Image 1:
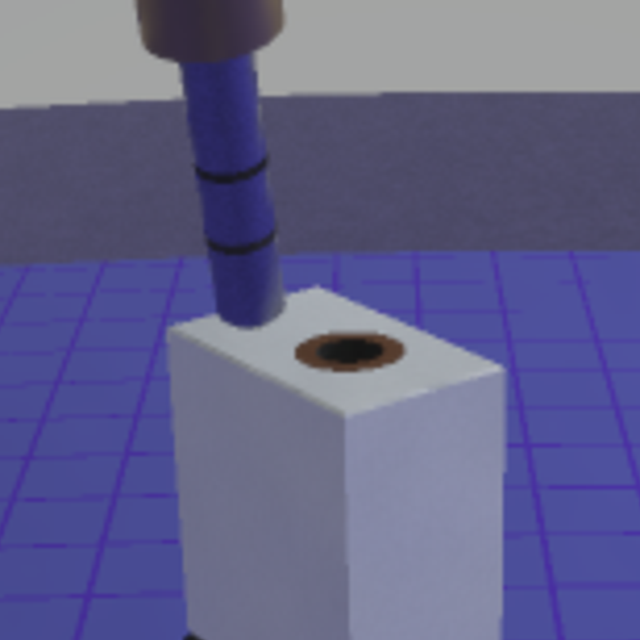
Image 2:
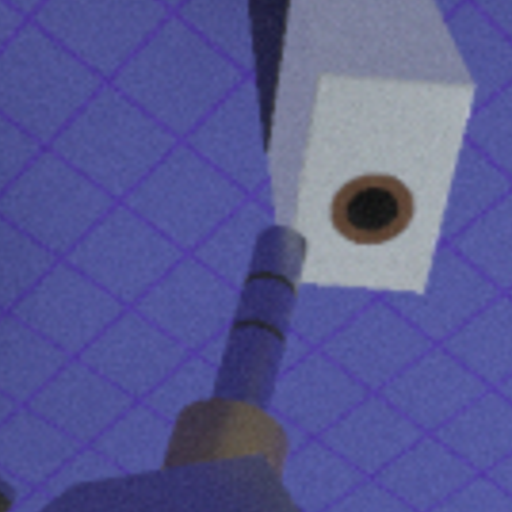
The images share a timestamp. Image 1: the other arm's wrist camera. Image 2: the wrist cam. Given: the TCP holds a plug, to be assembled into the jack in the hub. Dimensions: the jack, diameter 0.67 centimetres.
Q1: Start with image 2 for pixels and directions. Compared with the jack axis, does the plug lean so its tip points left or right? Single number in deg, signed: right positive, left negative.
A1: +16
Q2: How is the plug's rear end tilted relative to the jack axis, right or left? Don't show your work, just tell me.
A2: Left
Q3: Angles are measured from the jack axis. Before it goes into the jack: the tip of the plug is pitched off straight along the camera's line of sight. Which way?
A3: Toward the lens
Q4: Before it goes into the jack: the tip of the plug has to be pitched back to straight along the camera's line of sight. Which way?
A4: Away from the lens
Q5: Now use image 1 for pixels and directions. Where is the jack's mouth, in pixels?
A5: (349,351)
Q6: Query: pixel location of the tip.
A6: (252,315)
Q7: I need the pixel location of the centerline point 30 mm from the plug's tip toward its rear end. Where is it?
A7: (212,28)
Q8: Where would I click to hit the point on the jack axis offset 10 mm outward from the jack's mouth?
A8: (347,253)
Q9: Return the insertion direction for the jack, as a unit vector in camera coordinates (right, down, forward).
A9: [0.01, 0.82, 0.57]
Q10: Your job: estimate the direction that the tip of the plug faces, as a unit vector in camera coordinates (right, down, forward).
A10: [0.05, 0.62, 0.78]
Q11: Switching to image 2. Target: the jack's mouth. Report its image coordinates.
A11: (372,209)
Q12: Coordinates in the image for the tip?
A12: (283,239)
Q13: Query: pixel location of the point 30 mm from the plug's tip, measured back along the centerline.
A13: (231,435)
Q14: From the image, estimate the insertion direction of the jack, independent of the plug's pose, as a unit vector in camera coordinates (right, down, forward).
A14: [0.00, -0.54, 0.84]
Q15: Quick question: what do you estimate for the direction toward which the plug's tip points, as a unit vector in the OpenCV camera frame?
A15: [0.24, -0.66, 0.71]
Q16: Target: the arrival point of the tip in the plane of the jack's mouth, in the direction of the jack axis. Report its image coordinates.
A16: (279,209)
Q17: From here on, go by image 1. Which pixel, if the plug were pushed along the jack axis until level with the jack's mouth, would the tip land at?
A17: (255,383)
